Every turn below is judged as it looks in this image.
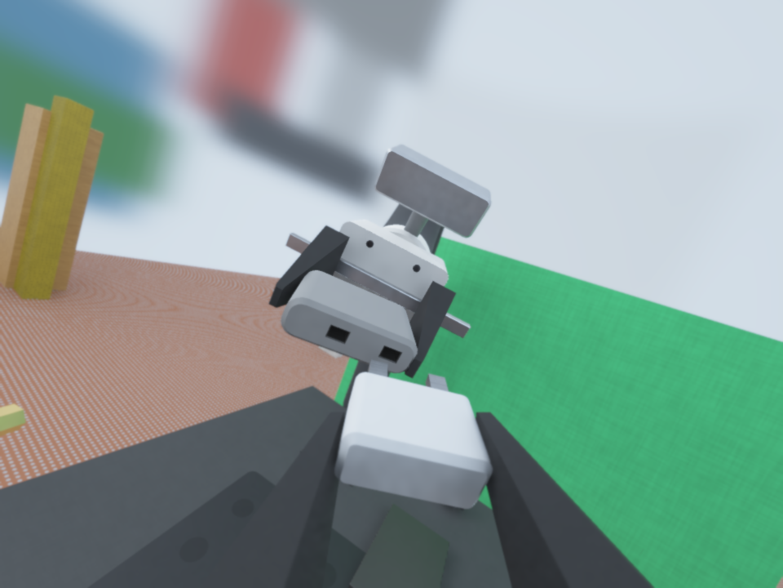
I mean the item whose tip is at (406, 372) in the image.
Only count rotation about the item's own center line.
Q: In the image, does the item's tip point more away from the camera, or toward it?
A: away
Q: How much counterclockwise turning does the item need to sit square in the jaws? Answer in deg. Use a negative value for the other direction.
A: 16
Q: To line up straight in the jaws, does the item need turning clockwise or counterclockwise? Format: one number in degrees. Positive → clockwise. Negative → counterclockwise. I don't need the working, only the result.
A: -16
